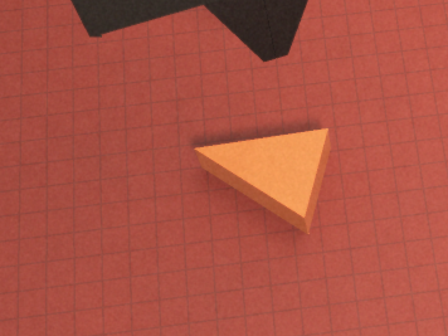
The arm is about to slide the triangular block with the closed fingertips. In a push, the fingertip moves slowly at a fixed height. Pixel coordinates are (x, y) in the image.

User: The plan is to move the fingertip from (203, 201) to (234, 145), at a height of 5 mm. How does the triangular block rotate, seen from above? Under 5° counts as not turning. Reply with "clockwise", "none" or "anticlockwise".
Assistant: clockwise
